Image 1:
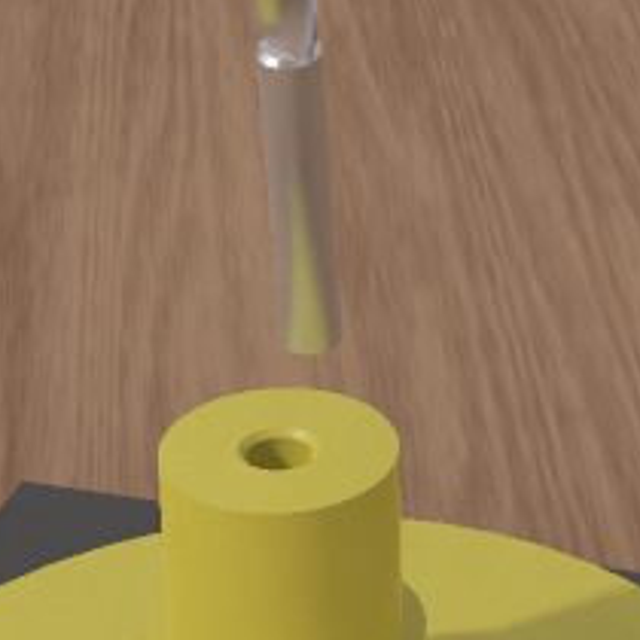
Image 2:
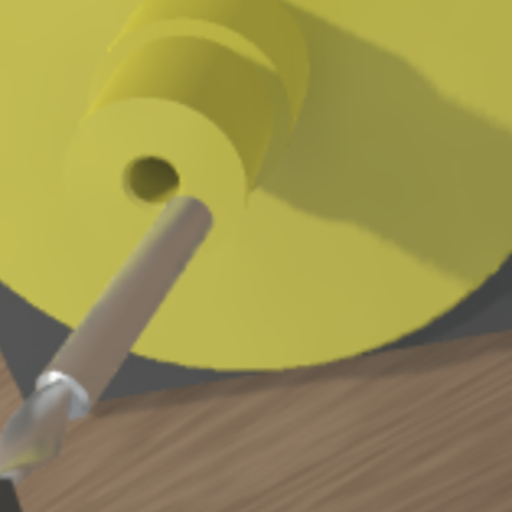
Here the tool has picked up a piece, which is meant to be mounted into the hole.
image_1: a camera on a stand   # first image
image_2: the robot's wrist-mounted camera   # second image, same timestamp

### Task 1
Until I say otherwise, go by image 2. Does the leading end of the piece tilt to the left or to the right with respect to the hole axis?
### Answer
Right
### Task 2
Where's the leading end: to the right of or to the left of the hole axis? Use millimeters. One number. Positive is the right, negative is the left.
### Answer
5
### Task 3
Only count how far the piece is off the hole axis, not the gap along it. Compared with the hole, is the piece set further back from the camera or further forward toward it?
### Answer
Further forward
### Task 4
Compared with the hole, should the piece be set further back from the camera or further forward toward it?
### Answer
Further back
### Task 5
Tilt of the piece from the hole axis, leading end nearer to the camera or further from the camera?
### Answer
Nearer
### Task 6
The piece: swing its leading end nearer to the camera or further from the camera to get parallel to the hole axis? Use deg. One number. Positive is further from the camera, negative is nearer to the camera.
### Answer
9
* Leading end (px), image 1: (312, 339)
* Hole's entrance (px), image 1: (278, 448)
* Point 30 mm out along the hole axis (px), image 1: (266, 112)
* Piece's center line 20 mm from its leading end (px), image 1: (296, 143)
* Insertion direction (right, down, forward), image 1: [-0.02, 0.90, 0.43]
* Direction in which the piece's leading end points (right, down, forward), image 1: [0.00, 0.80, 0.60]
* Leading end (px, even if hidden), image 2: (191, 214)
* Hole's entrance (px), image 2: (152, 183)
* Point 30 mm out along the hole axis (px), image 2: (73, 339)
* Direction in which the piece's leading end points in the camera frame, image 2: [0.48, -0.52, 0.70]
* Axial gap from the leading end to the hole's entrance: 7 mm
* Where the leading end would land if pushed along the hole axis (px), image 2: (205, 181)
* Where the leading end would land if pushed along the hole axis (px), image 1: (314, 417)
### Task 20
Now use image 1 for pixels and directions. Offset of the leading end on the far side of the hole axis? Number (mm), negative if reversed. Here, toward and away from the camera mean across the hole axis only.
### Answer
5
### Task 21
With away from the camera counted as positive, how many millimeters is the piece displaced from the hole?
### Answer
5 mm
